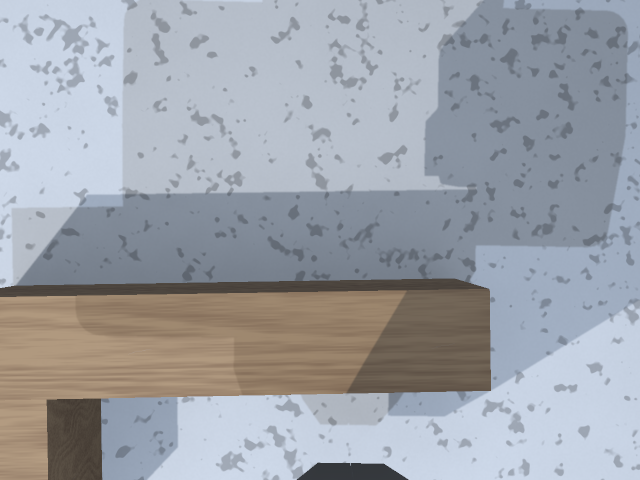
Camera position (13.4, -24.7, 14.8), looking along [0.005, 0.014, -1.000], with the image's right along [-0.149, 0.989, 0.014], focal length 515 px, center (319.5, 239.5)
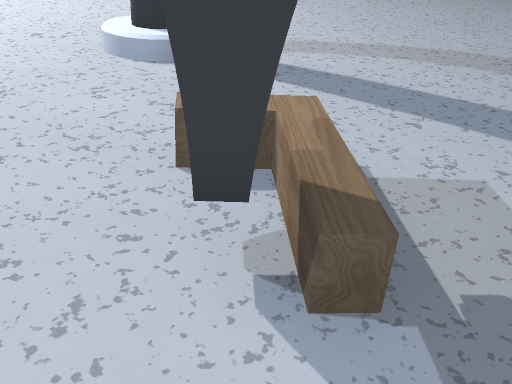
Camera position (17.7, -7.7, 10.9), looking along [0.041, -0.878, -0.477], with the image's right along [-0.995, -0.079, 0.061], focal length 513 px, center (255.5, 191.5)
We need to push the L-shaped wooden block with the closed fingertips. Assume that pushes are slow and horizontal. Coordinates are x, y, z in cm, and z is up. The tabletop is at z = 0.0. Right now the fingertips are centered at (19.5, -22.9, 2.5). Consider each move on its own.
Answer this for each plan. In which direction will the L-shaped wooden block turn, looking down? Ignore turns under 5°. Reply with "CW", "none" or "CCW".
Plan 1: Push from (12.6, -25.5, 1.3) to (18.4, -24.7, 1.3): CW
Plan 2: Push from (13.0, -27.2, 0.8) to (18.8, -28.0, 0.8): none
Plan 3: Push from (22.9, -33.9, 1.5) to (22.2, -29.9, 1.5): CCW
